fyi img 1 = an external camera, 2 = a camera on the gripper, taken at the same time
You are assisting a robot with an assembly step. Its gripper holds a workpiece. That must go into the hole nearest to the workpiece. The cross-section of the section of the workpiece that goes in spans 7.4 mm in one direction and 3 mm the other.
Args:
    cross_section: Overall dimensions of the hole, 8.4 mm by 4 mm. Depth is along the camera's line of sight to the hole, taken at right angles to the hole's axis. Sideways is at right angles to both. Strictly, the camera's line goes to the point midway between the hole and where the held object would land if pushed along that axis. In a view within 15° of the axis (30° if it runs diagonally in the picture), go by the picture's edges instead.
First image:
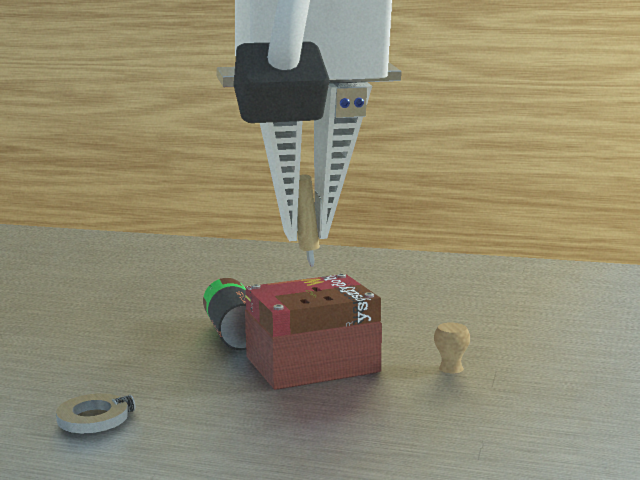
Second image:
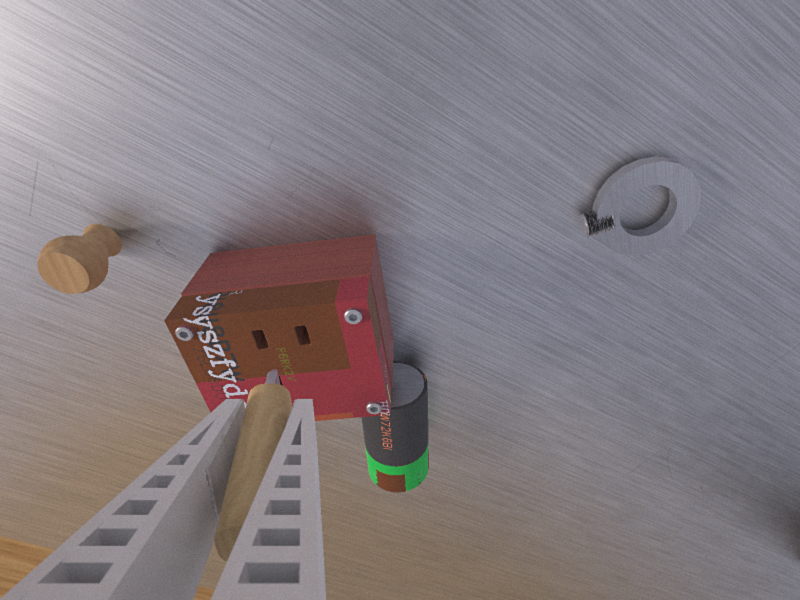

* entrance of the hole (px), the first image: (304, 301)
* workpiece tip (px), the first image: (311, 265)
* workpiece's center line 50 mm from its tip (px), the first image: (301, 185)
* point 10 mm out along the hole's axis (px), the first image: (304, 285)
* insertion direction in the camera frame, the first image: [0.01, 0.97, 0.25]
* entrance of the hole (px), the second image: (302, 335)
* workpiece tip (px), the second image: (275, 374)
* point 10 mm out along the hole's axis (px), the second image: (297, 354)
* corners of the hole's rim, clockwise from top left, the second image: (294, 326), (305, 325), (311, 344), (300, 345)
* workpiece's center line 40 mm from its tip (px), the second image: (255, 485)
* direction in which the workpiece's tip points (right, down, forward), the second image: [-0.11, -0.53, 0.84]
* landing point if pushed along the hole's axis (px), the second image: (290, 328)
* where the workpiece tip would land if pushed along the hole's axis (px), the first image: (311, 302)

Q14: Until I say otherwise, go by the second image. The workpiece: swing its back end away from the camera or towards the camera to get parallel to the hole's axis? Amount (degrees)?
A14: away, 4.4°

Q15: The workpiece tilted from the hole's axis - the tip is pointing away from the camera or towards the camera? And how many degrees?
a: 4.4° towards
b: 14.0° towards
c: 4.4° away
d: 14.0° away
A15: c

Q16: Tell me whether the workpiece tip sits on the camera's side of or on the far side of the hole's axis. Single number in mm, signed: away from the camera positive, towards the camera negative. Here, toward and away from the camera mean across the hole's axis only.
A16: -1.8

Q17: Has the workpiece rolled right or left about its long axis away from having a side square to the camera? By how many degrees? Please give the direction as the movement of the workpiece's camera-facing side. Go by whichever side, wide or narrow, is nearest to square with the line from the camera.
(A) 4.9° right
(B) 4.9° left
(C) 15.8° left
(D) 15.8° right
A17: C

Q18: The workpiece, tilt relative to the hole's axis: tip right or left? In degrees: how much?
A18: left, 5.3°

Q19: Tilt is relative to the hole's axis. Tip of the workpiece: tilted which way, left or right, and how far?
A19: 5.3° to the left

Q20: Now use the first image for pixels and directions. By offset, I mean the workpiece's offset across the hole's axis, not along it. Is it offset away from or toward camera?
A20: Toward
